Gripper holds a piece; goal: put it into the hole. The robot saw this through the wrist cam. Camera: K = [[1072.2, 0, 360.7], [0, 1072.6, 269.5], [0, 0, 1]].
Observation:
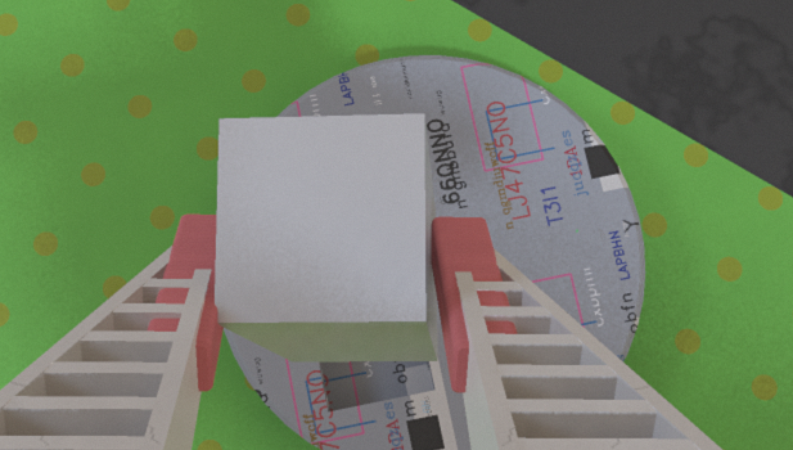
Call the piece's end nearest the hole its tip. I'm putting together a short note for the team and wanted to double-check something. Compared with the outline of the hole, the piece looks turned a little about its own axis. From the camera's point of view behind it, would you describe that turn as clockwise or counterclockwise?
Clockwise

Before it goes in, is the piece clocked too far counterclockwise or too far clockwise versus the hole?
clockwise

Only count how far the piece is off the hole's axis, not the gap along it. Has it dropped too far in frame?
No

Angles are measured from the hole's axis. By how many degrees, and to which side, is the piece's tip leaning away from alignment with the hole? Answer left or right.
4 degrees, right

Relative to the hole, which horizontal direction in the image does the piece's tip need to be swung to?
Left

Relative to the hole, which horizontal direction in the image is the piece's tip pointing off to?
Right
